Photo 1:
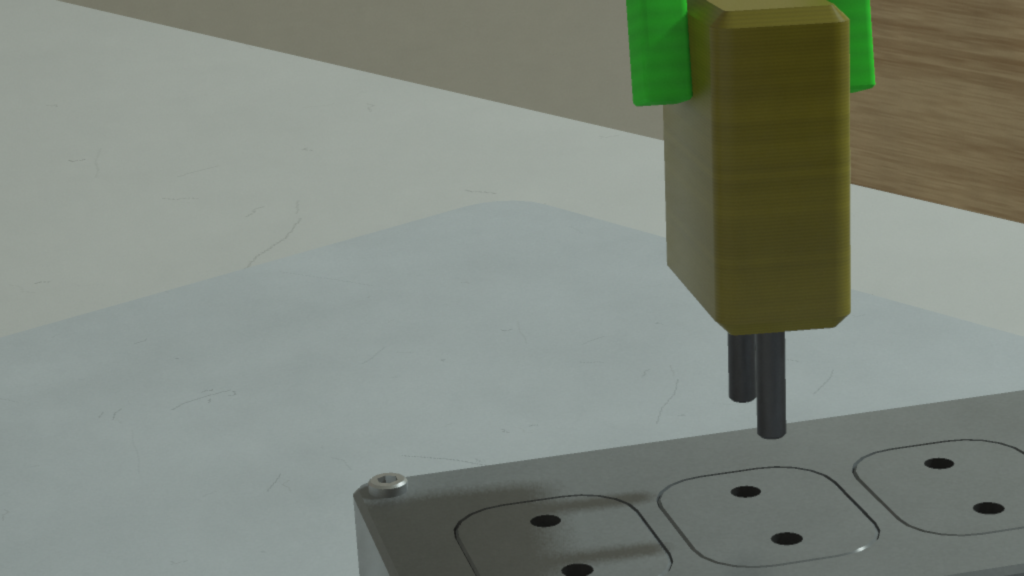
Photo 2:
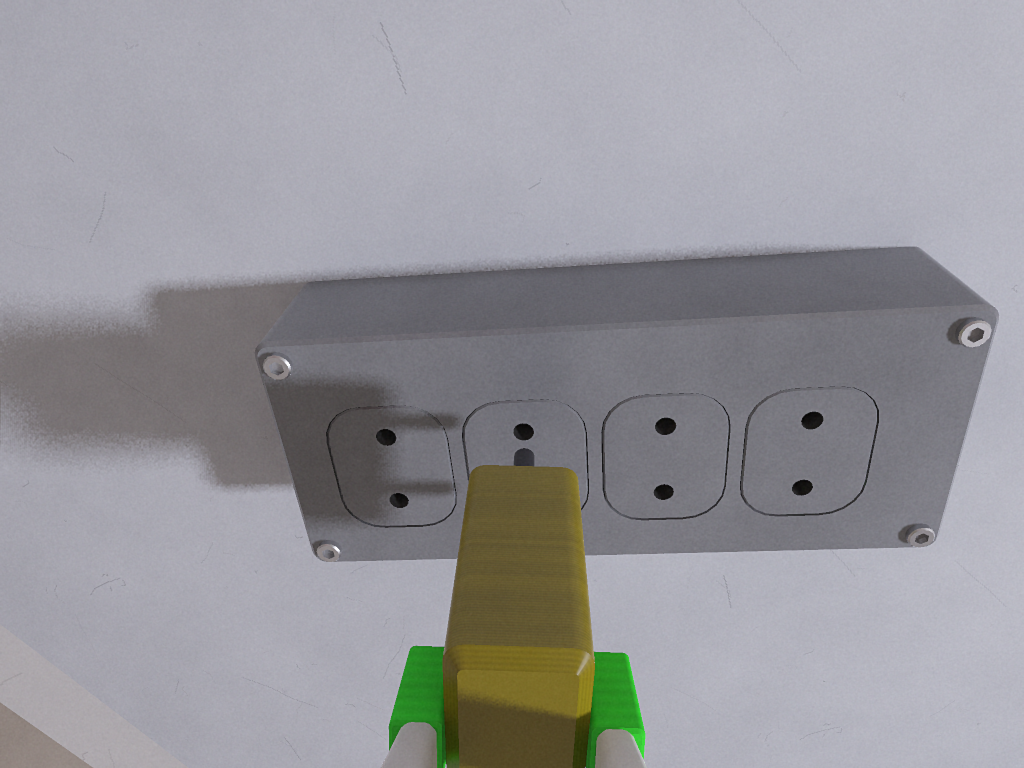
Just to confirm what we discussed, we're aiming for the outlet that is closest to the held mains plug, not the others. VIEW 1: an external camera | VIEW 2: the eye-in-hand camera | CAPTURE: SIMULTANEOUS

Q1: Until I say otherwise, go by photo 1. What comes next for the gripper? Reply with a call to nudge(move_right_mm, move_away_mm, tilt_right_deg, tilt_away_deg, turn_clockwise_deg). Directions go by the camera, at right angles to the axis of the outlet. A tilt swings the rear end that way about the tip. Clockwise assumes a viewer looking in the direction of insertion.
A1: nudge(1.0, -3.3, 0, -4, -6)
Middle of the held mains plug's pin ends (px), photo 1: x=756, y=417
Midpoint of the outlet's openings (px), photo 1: x=765, y=514
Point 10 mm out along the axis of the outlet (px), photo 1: x=764, y=454
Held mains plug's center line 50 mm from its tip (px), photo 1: x=751, y=93
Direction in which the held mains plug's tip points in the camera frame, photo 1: [0.04, 0.97, 0.25]
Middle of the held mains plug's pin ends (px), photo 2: x=523, y=492
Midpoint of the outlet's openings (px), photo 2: x=526, y=465
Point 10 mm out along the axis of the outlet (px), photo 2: x=525, y=491
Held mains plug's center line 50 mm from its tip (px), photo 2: x=518, y=677
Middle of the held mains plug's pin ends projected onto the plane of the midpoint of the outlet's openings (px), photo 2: x=525, y=453
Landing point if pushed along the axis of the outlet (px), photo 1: x=758, y=506

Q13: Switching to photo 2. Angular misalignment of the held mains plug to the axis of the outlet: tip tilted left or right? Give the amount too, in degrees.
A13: Left, 1 degree
